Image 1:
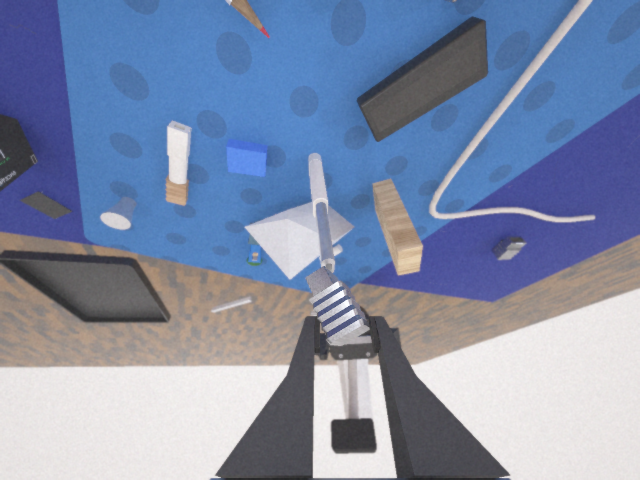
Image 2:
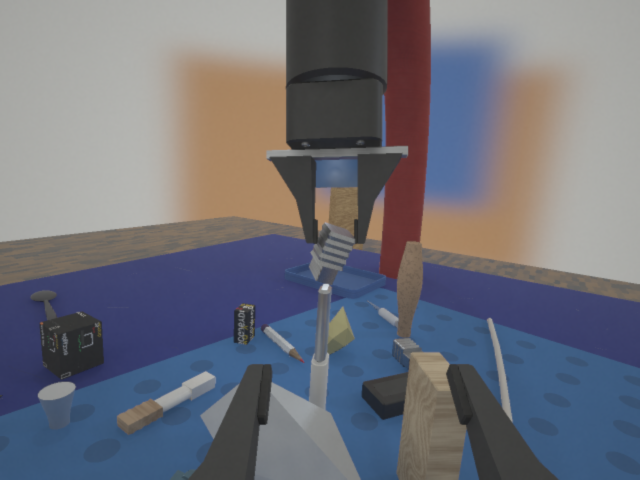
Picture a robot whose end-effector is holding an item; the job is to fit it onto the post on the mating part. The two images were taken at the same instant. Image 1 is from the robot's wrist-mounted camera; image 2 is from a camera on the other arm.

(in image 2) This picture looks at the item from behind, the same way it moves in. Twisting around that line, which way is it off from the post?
Counterclockwise.

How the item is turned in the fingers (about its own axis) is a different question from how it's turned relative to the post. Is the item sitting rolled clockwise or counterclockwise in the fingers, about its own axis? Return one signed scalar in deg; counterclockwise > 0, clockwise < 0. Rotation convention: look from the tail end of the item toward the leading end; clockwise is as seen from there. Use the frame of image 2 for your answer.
24

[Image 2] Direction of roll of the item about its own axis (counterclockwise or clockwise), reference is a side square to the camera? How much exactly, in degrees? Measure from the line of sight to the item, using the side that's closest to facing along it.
24 deg counterclockwise

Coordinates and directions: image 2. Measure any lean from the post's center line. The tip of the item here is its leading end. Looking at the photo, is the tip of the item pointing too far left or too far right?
It's pointing too far left.

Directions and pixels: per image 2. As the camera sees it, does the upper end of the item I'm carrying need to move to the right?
No

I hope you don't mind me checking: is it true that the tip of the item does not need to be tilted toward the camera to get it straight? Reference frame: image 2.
No

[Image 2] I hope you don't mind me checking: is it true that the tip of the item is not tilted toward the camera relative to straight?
Yes

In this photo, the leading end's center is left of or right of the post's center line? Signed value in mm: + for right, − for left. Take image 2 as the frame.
-4

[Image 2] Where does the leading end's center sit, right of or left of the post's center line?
left

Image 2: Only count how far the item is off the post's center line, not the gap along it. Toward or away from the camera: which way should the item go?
Toward the camera

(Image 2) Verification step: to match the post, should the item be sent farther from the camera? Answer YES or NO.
NO

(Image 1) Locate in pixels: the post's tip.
(328, 269)

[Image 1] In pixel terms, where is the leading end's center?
(322, 277)

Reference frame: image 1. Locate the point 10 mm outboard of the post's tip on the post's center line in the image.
(330, 284)

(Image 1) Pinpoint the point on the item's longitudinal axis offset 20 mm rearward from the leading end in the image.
(338, 309)

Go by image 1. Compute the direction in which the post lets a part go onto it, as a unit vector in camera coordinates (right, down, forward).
[-0.09, -0.77, 0.63]

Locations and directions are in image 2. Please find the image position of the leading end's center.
(320, 275)

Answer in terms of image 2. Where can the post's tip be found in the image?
(325, 286)

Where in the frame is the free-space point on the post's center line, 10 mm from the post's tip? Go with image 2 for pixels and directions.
(326, 272)

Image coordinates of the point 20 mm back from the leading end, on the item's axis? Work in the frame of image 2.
(331, 250)

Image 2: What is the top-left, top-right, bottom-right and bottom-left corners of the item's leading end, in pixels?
(308, 266), (324, 270), (332, 285), (315, 281)

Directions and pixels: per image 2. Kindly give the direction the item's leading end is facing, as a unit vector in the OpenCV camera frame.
[-0.38, 0.89, 0.26]

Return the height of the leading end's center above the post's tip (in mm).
6

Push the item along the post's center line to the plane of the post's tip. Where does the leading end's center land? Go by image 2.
(319, 284)

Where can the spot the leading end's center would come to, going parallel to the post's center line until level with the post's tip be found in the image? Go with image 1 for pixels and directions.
(321, 267)

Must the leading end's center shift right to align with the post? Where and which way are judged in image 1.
yes

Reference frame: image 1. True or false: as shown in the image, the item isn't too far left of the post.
False
